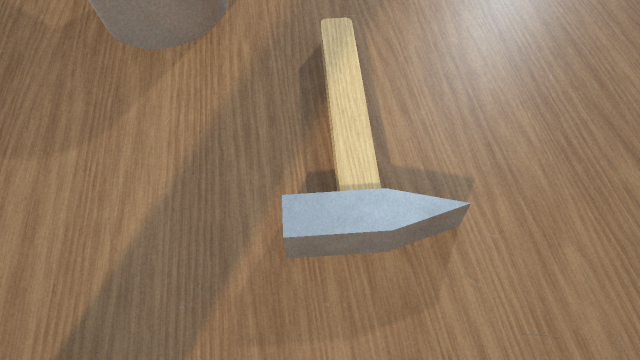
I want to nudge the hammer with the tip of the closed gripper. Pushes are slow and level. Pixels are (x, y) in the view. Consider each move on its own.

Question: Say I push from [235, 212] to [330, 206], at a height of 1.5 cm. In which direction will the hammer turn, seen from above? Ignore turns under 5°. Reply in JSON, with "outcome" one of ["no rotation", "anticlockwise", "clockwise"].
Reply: {"outcome": "no rotation"}

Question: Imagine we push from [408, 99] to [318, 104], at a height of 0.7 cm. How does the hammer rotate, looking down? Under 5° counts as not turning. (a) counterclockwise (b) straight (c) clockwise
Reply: a

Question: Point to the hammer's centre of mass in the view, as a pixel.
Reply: [356, 209]
